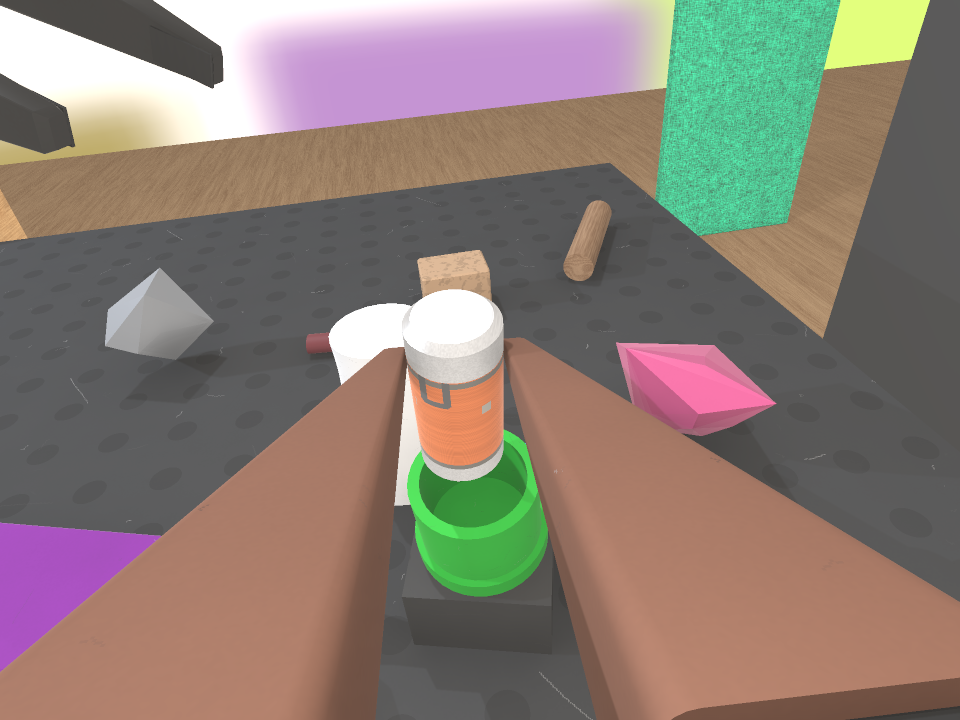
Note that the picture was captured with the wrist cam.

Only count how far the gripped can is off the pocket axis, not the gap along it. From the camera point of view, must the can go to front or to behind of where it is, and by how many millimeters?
To front, 5 mm
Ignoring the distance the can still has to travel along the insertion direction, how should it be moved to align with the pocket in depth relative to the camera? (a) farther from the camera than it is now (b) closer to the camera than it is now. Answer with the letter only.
b
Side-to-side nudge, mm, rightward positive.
1 mm
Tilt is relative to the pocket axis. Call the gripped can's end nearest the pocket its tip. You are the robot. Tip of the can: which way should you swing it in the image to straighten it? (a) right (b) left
a
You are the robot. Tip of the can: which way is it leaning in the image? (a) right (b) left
b
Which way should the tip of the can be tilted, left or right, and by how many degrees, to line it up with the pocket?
Right, 4 degrees
